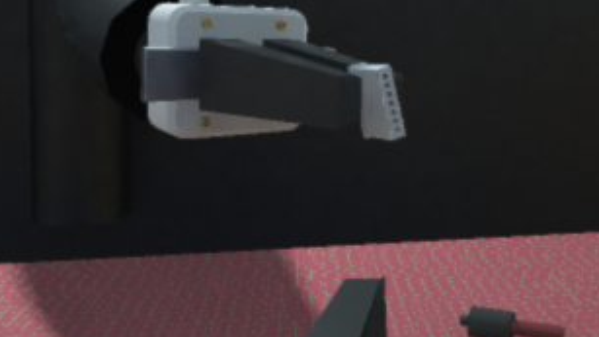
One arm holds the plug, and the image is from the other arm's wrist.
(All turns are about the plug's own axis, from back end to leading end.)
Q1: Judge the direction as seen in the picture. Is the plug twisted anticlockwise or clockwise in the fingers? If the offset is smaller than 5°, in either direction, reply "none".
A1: anticlockwise

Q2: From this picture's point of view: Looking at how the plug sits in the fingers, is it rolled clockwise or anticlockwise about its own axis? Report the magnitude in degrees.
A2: anticlockwise, 14°

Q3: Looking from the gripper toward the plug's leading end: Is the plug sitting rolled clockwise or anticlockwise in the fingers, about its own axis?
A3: clockwise

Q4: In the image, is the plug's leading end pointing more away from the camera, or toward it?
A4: toward

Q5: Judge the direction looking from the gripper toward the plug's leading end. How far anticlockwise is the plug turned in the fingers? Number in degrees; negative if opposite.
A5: -14
